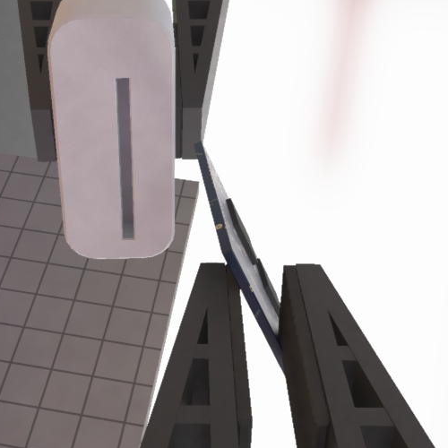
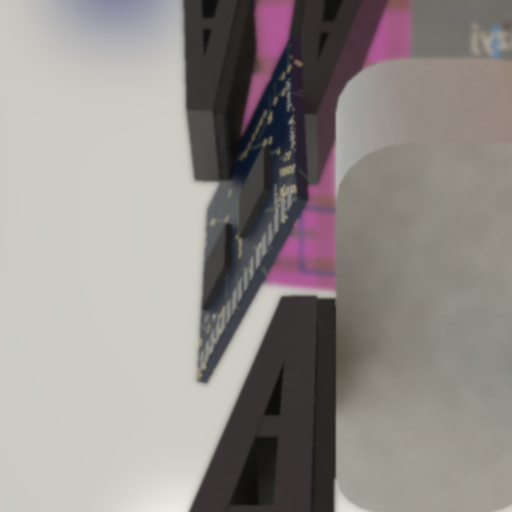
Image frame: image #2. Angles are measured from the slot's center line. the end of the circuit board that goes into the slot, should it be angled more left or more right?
left
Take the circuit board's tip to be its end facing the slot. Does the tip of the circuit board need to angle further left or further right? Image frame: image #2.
Further left
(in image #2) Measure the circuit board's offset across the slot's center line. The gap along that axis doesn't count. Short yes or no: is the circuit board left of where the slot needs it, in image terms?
Yes
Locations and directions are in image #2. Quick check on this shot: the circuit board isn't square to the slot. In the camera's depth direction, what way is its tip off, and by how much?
Away from the camera, 3°
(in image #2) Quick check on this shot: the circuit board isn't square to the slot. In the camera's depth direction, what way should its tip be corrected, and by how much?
Toward the camera, 3°
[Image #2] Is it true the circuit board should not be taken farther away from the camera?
Yes
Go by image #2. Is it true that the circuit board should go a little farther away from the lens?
No
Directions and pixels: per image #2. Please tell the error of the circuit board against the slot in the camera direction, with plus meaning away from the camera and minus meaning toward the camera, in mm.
+8.3 mm
